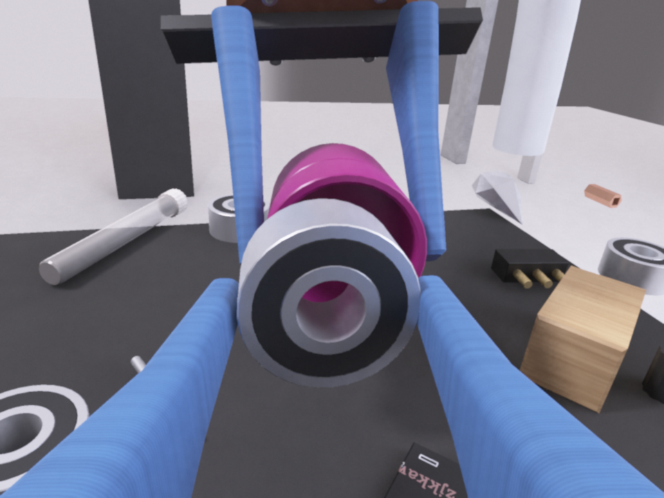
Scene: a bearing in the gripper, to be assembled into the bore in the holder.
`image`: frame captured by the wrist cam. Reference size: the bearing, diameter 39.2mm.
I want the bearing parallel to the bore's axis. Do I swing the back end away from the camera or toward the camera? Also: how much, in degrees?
toward, 1°
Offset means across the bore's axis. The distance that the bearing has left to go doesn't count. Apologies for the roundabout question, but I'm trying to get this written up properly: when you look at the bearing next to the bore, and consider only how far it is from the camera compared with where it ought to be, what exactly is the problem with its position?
It's too close to the camera
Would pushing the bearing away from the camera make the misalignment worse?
No
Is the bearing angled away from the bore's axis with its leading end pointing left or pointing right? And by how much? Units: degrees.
left, 4°
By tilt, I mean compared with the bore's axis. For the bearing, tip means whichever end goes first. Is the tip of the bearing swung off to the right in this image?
No.
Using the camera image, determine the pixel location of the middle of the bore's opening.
(345, 255)
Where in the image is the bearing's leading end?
(321, 275)
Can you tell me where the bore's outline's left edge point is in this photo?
(274, 268)
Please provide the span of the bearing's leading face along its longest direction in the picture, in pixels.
159 px
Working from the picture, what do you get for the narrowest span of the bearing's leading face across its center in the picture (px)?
142 px
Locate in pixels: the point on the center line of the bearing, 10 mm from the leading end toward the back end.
(326, 294)
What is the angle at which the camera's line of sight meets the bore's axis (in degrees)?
23°
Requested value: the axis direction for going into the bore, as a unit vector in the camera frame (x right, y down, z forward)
[-0.07, -0.37, 0.93]
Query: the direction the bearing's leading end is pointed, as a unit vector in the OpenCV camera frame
[-0.14, -0.37, 0.92]
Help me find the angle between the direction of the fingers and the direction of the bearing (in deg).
7°
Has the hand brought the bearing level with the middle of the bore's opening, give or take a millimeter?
no
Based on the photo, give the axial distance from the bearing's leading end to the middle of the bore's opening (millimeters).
12.5 mm
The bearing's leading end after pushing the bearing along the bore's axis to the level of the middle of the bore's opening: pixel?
(319, 256)
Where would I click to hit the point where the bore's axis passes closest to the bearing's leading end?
(350, 274)
